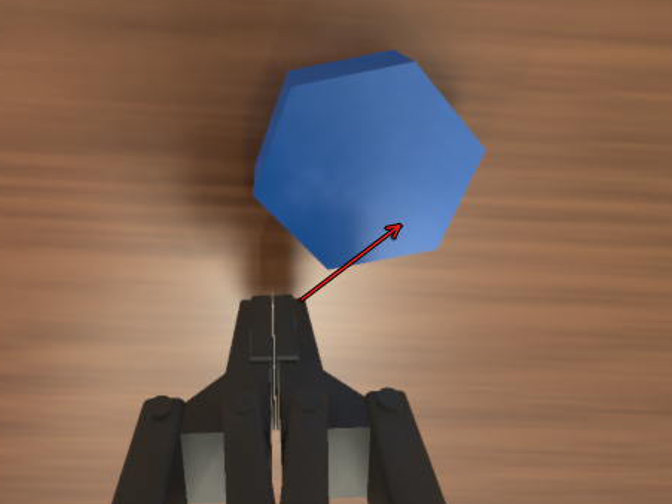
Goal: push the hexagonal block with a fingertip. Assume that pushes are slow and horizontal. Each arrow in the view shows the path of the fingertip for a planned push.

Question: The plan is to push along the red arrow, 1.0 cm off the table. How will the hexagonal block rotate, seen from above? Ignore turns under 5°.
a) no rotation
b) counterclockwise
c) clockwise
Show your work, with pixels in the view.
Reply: The push goes from (301, 300) to (399, 225).
In the view, it goes mostly right.
The center of mass is at (361, 158).
The push's line passes below the center of mass.
Pushing right, below the center of mass, turns it counterclockwise.
Answer: b
